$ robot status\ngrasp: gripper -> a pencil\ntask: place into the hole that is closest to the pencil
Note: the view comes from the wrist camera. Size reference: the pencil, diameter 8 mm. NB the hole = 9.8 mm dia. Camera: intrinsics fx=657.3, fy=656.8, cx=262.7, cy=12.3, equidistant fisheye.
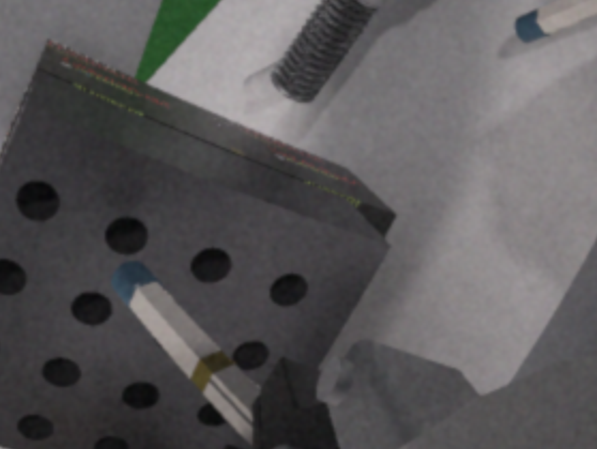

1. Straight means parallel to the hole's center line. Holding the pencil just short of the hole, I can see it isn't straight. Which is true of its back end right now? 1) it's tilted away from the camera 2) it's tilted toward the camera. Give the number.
1

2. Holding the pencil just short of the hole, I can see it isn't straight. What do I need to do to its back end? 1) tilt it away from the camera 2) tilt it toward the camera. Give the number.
2

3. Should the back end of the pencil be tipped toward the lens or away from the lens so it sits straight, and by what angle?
Toward the lens, 5°

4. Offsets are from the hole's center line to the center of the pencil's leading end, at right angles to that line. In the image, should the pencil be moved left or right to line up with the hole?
Right

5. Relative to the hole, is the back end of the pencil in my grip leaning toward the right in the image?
Yes
